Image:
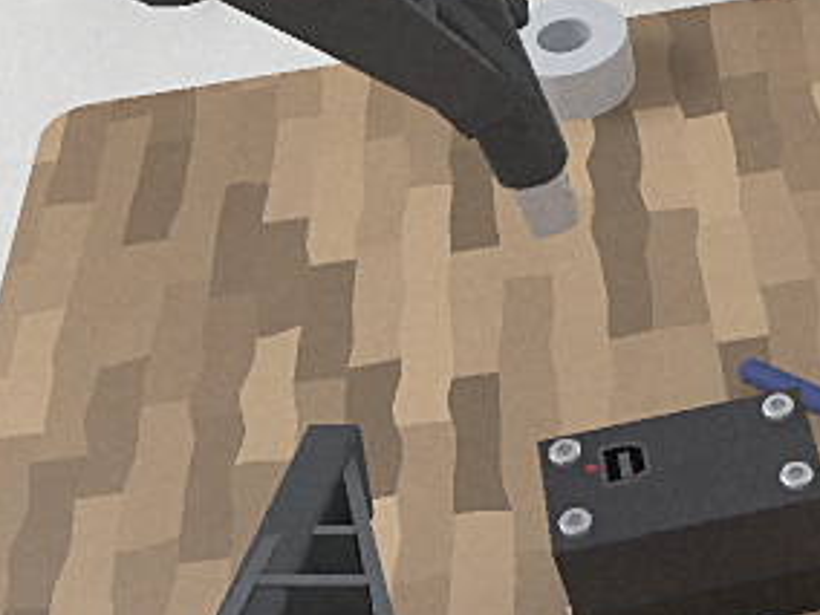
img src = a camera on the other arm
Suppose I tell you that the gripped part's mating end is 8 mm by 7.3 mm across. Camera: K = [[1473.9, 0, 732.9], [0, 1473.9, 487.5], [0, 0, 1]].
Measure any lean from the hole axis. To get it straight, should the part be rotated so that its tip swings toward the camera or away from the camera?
Toward the camera
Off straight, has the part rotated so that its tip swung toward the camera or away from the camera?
Away from the camera
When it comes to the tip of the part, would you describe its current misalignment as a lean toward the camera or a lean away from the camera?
Away
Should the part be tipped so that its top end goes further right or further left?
right
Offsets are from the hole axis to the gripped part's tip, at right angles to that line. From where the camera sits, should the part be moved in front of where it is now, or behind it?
behind
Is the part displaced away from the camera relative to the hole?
No
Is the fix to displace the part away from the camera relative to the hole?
Yes
